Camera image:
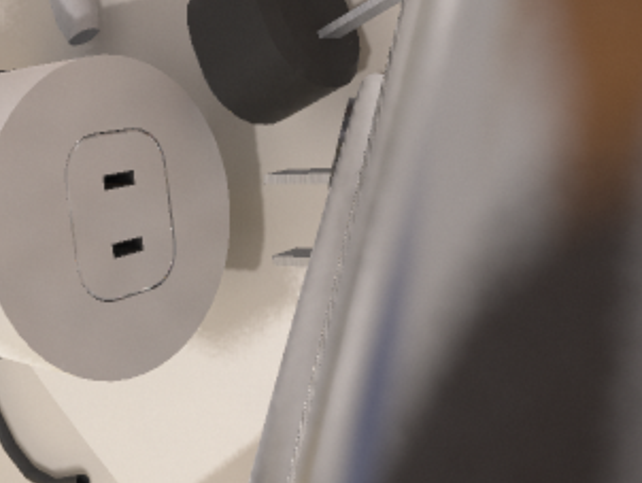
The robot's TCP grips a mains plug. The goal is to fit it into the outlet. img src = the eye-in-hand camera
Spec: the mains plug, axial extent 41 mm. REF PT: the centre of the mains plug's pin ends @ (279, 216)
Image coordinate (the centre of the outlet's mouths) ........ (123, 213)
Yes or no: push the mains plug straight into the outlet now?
Yes. It's lined up and straight, so push it straight in.
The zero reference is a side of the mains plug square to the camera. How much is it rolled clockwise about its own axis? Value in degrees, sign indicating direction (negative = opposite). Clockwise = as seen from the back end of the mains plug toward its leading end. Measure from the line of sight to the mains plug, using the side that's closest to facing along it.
-11
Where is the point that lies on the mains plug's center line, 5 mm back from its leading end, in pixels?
(304, 217)
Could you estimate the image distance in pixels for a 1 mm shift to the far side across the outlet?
4.0
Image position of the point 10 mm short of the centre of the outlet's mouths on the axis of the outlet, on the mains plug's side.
(159, 214)
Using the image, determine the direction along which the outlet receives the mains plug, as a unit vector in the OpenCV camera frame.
[-0.86, 0.05, 0.51]
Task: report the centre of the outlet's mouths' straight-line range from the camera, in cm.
16.3 cm
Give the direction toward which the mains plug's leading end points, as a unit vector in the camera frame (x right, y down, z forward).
[-0.86, 0.05, 0.51]
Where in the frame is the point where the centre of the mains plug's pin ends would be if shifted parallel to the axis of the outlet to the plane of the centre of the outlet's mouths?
(122, 213)
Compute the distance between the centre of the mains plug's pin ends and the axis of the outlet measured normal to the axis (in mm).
0 mm
